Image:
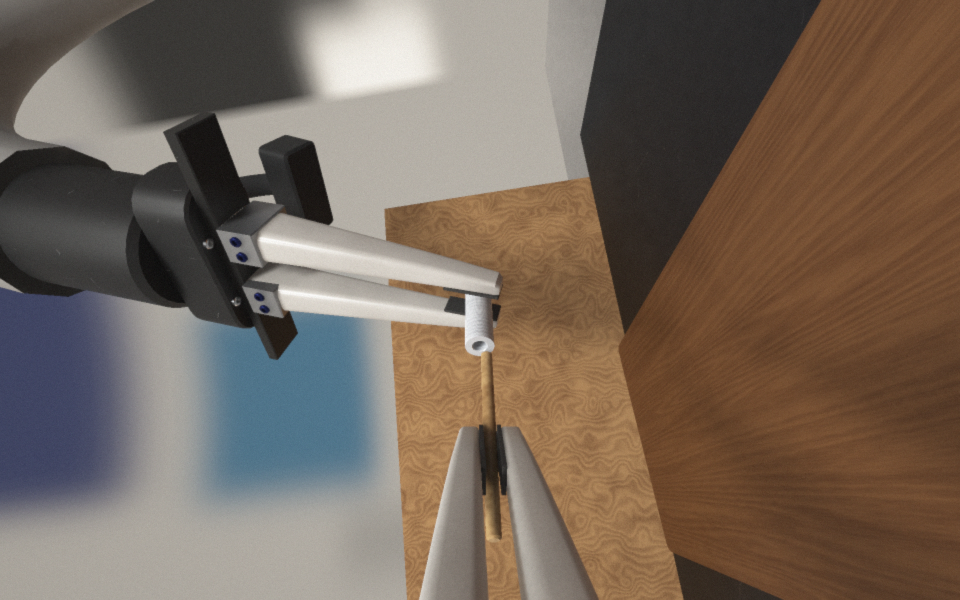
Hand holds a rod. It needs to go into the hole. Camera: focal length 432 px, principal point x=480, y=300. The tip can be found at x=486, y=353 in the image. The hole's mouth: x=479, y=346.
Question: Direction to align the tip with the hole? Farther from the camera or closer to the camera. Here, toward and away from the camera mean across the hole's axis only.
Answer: Closer
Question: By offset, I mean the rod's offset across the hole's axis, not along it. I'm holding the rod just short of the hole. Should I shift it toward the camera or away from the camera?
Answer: I should shift it toward the camera.
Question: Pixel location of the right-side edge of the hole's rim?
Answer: x=487, y=346
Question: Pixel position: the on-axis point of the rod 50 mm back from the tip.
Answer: x=491, y=475
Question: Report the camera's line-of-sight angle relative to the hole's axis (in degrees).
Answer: 49 degrees
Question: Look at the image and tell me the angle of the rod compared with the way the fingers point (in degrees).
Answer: 30 degrees
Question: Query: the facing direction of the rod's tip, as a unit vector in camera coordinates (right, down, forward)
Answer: [-0.02, -0.68, 0.74]
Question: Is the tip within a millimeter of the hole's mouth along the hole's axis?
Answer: Yes
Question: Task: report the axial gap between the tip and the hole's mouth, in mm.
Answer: 0.1 mm
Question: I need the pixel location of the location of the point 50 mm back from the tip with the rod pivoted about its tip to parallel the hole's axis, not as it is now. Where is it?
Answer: x=491, y=475
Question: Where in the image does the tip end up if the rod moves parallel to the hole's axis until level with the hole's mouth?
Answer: x=486, y=353
